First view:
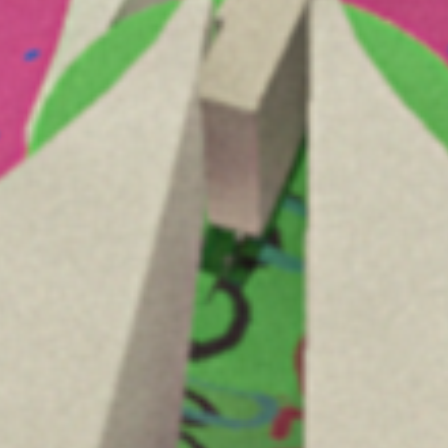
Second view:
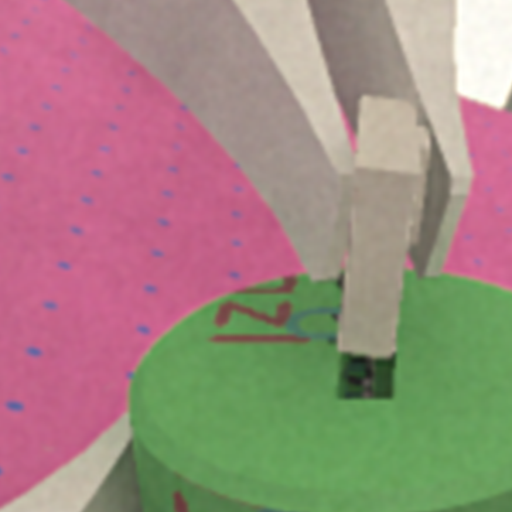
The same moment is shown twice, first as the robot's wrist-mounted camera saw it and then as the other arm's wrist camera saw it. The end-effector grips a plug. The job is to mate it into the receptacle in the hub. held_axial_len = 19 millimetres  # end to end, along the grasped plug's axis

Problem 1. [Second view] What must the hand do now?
Swing the plug's rear end 7.6 degrees left, pivoting on its leading end. Move the plug 0.0018 m to the far side. Then slide it straight in.
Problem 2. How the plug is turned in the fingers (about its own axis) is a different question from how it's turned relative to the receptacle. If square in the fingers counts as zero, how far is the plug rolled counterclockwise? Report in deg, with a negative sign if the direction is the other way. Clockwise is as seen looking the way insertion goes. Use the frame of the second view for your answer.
-17.9
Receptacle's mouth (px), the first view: (262, 181)
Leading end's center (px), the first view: (275, 134)
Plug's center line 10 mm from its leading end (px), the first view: (273, 68)
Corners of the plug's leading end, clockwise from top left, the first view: (288, 45), (336, 57), (260, 238), (206, 222)
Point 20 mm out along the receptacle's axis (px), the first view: (285, 52)
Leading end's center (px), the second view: (366, 305)
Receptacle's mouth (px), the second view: (369, 342)
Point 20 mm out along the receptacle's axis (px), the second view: (365, 172)
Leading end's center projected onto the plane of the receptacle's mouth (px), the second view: (368, 350)
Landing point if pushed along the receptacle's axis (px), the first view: (269, 168)
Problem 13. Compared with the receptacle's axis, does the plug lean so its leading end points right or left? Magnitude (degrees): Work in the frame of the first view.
7.7 degrees right
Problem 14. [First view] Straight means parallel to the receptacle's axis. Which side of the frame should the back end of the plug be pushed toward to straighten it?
Right
